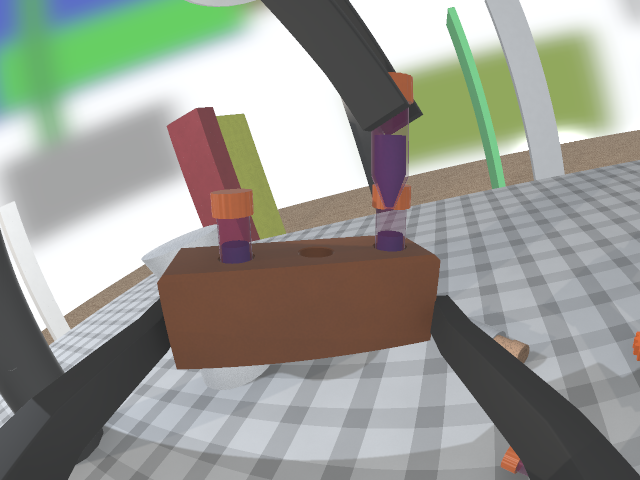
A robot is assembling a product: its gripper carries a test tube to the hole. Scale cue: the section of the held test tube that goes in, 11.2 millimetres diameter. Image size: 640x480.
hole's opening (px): [316, 251]
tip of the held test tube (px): [389, 209]
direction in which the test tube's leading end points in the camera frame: [0.01, 0.96, 0.27]
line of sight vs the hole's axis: 72.6 degrees
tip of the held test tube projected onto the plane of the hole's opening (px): [387, 262]
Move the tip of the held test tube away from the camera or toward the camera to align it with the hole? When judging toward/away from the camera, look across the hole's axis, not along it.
away
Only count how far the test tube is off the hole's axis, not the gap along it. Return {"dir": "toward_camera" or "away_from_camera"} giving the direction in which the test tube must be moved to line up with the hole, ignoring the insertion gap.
{"dir": "away_from_camera"}
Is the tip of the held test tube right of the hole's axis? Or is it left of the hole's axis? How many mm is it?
24 mm right
